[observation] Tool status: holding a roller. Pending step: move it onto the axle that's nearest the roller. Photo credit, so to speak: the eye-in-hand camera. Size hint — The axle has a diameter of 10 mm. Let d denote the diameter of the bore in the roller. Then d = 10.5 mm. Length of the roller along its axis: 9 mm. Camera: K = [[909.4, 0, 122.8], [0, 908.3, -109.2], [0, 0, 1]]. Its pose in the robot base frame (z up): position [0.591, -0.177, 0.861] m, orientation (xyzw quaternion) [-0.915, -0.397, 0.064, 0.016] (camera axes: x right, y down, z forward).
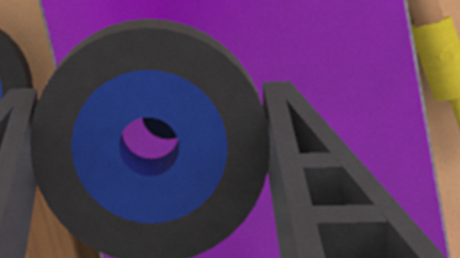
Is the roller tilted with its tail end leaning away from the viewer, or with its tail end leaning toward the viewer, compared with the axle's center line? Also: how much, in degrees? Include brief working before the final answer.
Leading end at (150, 130)
10 mm back along its center line: (148, 148)
If it were straight, that would be at (149, 155)
The difference has a component of 6.7 px toward the viewer
At about 5.38 px/mm, that's 6.7 / 5.38 = 1.2 mm
Its tail end leans asin(1.2 / 10) = 7° that way, so its leading end points away from the viewer
Final answer: 7° toward
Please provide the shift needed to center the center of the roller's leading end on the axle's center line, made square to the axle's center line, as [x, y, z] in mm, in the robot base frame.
[1.9, 2.4, -0.1]
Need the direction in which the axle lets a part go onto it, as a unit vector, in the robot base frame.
[-0.22, 0.14, -0.97]
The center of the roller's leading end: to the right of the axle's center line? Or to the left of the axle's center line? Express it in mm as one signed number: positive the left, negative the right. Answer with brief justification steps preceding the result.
Leading end at (150, 130), axle at (167, 115)
Gap along the axis ≈ 6.2 mm
Pushed straight on, it lands at (151, 116)
Its miss has a component of 16.1 px to the left
Scale that way ≈ 5.26 px/mm
Offset = 16.1 / 5.26 = 3.1 mm
Final answer: 3.1
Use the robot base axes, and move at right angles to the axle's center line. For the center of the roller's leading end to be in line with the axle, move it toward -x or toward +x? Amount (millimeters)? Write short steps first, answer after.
Move to the right ≈ 3.1 mm, along [0.70, 0.71, -0.06]
Move away from the viewer ≈ -0.3 mm, along [0.68, -0.69, -0.25]
x: 3.1 × 0.7 + -0.3 × 0.68 = 2.0 mm
Final answer: 2.0 mm +x
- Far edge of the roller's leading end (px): (147, 241)
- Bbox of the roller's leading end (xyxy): [38, 18, 264, 241]
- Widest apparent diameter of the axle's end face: 52 px
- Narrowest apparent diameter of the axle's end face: 49 px
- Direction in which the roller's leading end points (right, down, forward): [0.06, -0.05, 1.00]
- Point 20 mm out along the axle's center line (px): (167, 164)
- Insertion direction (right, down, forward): [0.05, -0.18, 0.98]
